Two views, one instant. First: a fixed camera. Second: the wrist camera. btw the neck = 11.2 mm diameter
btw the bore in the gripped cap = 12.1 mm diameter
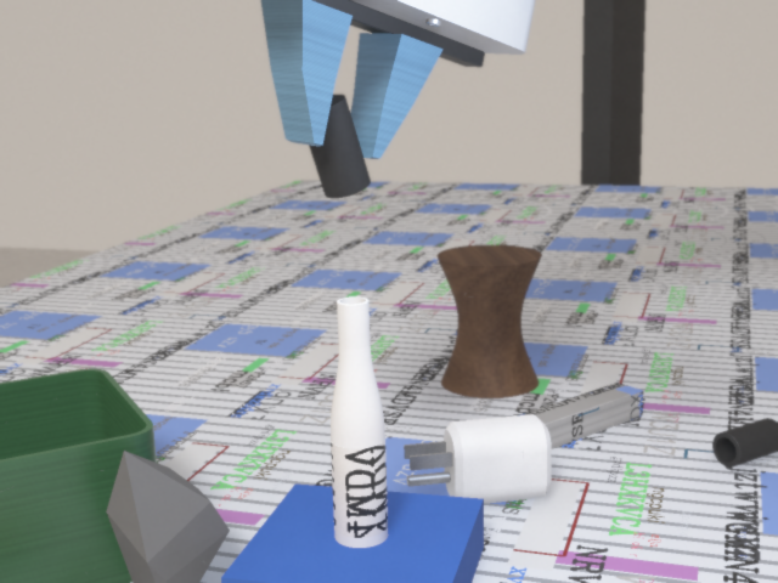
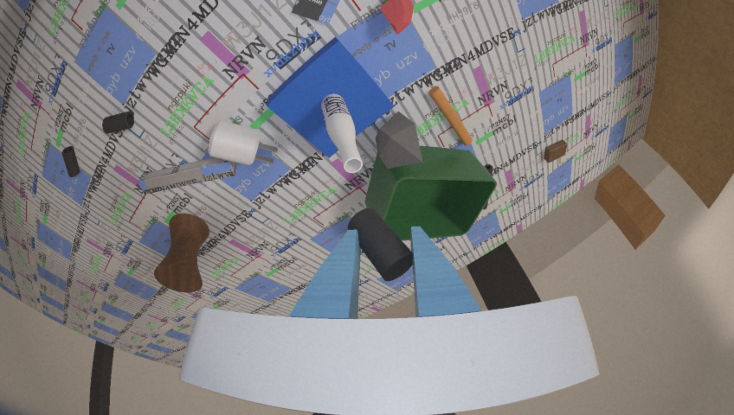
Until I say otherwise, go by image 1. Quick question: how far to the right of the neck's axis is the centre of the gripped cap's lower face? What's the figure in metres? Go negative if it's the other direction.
0.000
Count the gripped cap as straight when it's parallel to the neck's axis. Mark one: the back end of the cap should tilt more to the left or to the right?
right
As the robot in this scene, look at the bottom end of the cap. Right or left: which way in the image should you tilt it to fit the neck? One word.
left
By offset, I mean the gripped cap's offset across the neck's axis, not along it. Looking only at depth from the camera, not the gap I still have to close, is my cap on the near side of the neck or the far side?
It's on the far side.
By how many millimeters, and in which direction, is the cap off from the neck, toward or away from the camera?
6 mm away from the camera
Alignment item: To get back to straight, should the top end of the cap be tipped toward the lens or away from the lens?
The top end should be tipped 11° away from the lens.
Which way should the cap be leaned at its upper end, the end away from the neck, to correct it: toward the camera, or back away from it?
Back away from it
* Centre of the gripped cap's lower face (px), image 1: (348, 188)
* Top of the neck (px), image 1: (352, 300)
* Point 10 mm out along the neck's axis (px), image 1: (351, 272)
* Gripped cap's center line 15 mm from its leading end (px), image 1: (335, 148)
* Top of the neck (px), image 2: (353, 165)
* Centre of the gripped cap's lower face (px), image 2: (362, 221)
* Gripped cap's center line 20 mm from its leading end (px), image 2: (385, 249)
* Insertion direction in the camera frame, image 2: [-0.23, -0.70, 0.68]
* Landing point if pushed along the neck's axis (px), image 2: (347, 173)
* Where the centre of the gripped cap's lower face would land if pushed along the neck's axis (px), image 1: (352, 296)
